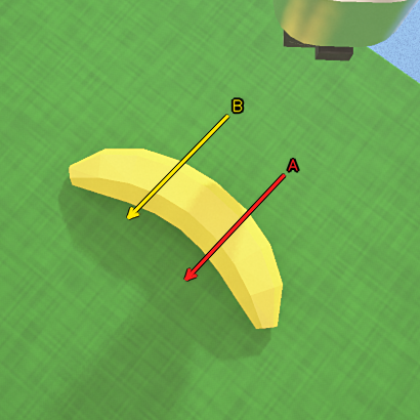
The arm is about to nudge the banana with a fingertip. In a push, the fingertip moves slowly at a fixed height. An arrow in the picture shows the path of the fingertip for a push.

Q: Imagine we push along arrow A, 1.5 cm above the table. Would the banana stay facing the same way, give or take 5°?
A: No.
